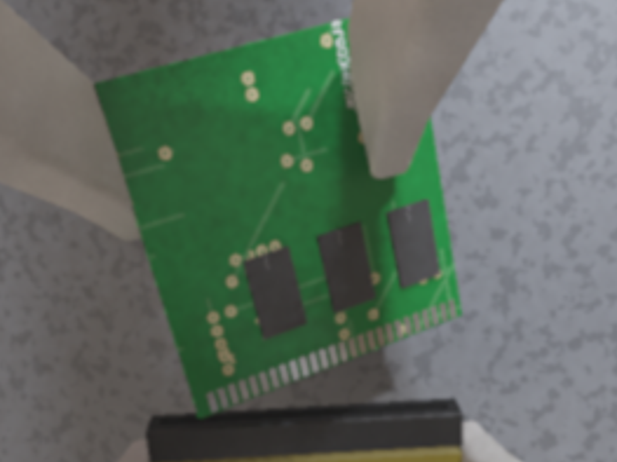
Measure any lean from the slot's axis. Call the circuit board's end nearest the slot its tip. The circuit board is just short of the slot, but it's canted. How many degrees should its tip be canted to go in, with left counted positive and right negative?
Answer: +10°
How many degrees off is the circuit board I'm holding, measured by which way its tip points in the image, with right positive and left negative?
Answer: 10°
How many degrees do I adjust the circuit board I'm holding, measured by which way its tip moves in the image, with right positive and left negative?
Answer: -10°
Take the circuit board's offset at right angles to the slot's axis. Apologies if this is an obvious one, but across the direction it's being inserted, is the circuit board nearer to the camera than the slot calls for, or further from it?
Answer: nearer
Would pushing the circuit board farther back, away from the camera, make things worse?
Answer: No
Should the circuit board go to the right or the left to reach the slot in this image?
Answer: The left
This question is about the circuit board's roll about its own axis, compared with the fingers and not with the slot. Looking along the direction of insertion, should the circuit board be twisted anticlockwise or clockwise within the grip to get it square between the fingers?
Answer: clockwise
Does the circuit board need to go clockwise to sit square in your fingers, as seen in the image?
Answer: Yes
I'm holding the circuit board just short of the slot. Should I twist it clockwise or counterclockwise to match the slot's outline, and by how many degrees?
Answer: Clockwise, 23 degrees.
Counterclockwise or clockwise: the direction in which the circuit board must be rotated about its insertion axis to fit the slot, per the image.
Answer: clockwise
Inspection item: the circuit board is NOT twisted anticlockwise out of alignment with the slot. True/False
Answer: False
